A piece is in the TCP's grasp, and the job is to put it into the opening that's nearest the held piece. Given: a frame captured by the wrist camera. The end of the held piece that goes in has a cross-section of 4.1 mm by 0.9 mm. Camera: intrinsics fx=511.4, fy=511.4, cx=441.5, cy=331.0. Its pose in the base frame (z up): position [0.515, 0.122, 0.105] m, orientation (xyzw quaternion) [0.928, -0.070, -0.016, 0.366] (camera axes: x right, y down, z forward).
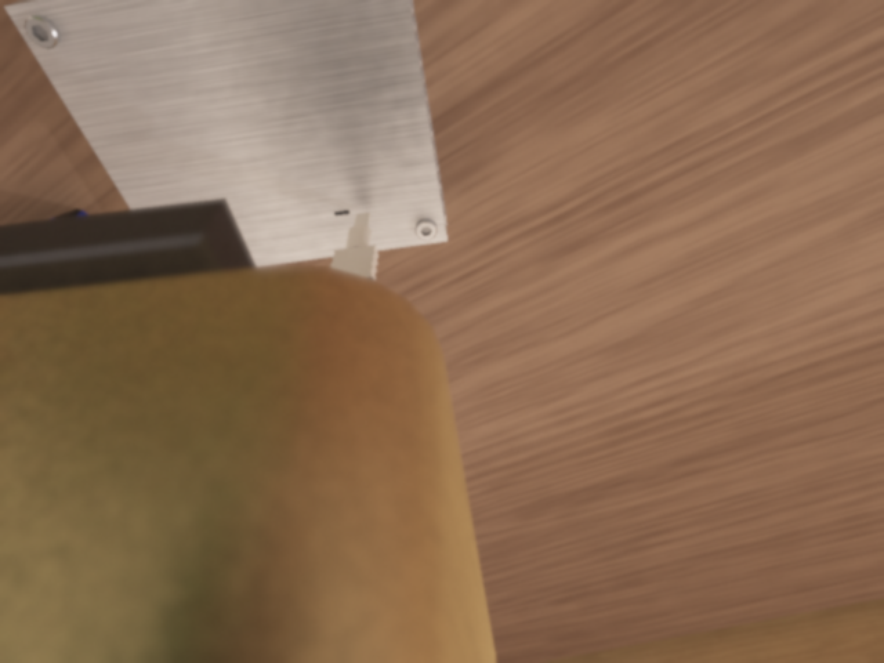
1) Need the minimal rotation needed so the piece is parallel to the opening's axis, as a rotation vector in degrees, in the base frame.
[0, 0, 0]
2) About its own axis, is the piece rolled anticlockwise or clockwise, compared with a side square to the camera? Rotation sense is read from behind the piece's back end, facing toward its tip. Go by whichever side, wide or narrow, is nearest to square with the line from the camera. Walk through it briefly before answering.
Across its tip, its midline runs from (356, 215) to (370, 213)
Square to the camera, that would run from (356, 213) to (370, 216)
So it's rolled about 22° anticlockwise
Final answer: Anticlockwise
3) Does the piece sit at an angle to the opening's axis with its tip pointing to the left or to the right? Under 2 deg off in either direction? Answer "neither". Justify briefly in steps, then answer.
Tip at (363, 214)
20 mm back along its center line: (355, 255)
If it were straight, that would be at (355, 255)
The difference has a component of 0.0 px to the right
At about 4.06 px/mm, that's 0.0 / 4.06 = 0.0 mm
Its back end leans asin(0.0 / 20) = 0° that way
Final answer: neither
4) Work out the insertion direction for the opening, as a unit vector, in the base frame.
[0.00, 0.00, -1.00]
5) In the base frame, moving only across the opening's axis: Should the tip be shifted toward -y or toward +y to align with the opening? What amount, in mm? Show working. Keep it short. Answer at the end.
Move to the right ≈ -5.9 mm, along [0.91, -0.42, 0.00]
Move away from the viewer ≈ 2.5 mm, along [-0.42, -0.91, 0.00]
y: -5.9 × -0.42 + 2.5 × -0.91 = 0.2 mm
Final answer: +y, 0.2 mm
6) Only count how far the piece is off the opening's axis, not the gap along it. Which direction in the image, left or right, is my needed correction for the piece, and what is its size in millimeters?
Left, 5.9 mm
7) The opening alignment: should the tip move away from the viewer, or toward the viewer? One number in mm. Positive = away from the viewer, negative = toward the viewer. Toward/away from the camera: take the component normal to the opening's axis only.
+2.5
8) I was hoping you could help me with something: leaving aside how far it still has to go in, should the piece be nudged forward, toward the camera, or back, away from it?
back
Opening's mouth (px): (341, 212)
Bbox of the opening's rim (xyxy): [333, 209, 349, 215]
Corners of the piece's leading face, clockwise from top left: (355, 214), (369, 212), (370, 215), (356, 216)
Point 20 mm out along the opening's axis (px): (332, 253)
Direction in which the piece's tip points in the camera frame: [-0.02, -0.68, 0.73]
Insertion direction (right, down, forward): [-0.02, -0.68, 0.73]
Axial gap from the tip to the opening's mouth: 2.3 mm
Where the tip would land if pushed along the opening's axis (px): (364, 210)
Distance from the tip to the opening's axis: 6.4 mm
